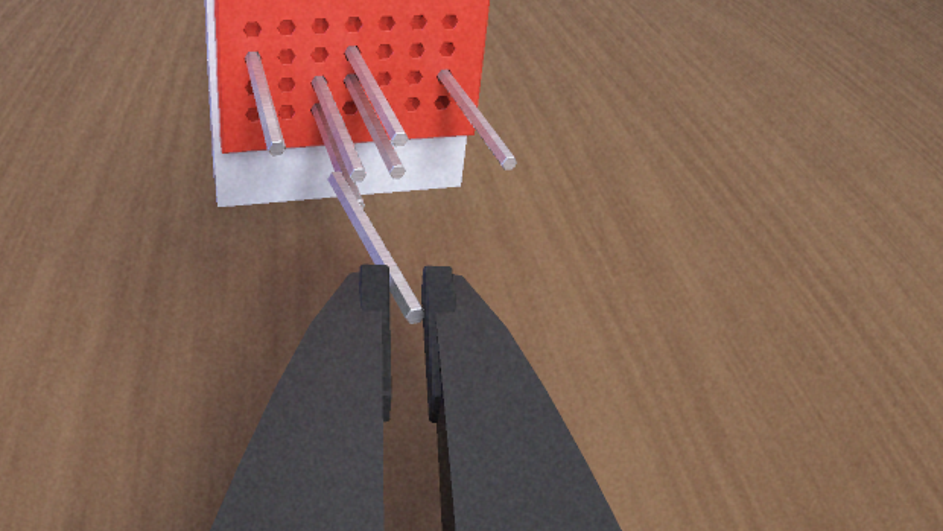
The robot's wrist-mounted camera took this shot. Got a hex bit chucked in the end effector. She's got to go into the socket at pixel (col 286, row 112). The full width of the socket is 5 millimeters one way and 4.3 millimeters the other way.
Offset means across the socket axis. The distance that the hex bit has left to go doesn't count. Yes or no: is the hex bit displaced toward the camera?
Yes
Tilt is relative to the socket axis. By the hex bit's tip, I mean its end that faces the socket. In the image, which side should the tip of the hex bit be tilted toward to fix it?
Right
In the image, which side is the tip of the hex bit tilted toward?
Left
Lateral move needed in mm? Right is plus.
-6.4 mm
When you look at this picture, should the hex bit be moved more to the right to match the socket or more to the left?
left
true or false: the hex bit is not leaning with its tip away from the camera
false
